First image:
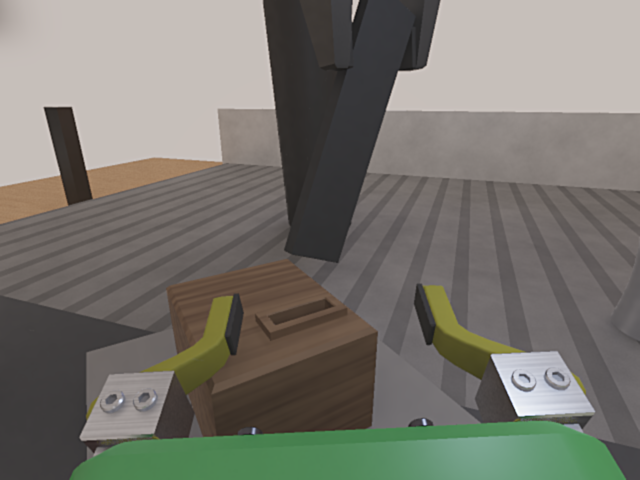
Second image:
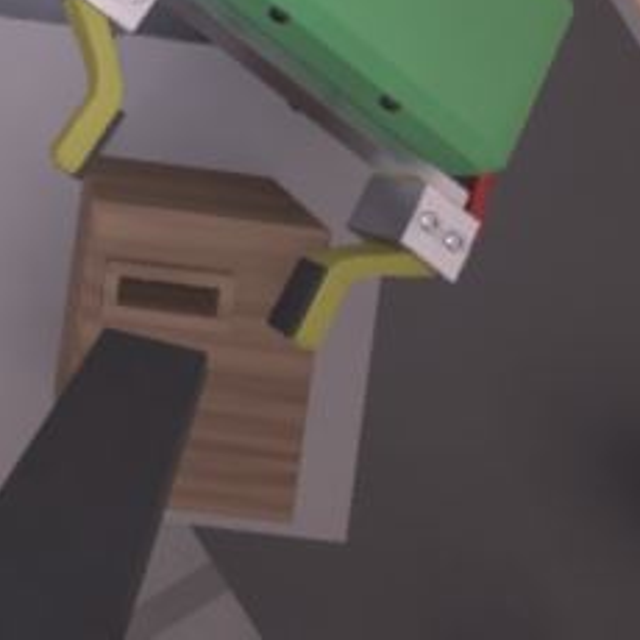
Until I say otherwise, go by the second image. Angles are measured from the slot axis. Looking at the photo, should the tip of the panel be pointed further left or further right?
It should be pointed further left.

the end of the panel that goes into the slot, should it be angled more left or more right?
left

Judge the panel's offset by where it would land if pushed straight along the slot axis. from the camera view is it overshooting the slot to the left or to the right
to the left

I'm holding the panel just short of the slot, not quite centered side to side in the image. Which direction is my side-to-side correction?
Rightward.

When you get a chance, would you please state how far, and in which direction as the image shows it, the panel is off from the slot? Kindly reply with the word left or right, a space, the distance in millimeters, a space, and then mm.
left 6.7 mm

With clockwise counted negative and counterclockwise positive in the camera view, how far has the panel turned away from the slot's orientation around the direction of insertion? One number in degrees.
+5.9°

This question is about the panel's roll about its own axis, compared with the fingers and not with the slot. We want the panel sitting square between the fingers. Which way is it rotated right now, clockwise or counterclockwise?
Right now it's rotated clockwise, by 3.2°.
